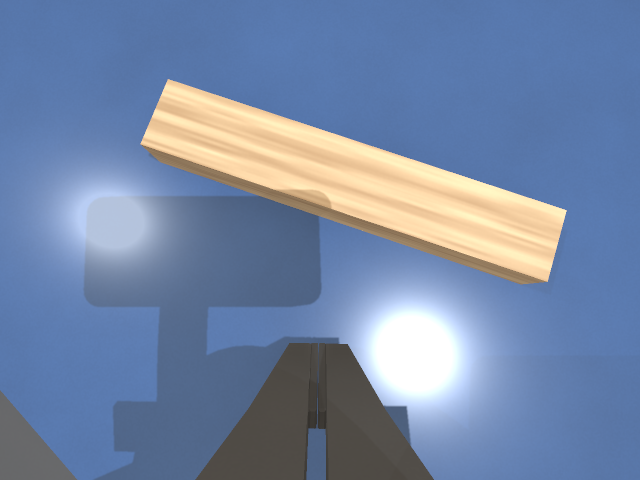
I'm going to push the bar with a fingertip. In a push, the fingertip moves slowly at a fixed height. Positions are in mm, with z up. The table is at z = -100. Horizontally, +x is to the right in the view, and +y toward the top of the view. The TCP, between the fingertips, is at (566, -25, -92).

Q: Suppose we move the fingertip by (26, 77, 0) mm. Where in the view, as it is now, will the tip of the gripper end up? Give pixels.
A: (398, 112)

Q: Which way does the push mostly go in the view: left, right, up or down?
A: up

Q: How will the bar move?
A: It slides, and turns counterclockwise by about 25° (seen from above).

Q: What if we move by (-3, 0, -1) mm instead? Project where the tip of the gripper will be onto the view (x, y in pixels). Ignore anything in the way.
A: (308, 350)

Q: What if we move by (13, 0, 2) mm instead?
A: (361, 351)

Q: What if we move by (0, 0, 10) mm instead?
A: (318, 354)

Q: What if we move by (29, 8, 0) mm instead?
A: (413, 323)

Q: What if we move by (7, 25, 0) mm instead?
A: (340, 268)
